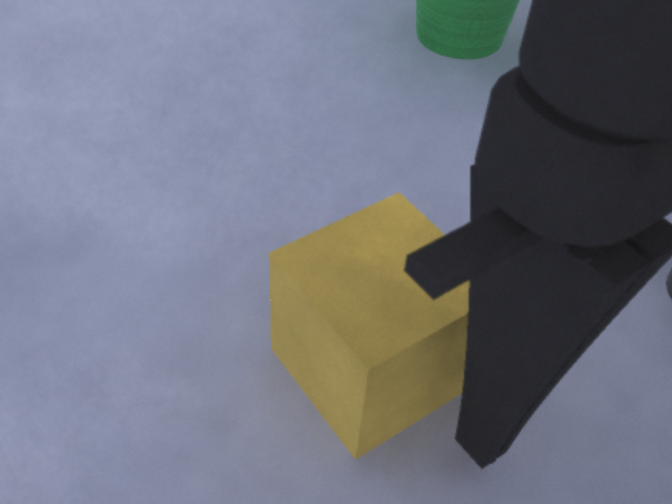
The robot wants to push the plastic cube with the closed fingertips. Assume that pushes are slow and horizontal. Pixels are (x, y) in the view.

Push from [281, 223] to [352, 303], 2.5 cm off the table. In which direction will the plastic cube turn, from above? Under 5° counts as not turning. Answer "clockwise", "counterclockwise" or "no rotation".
no rotation
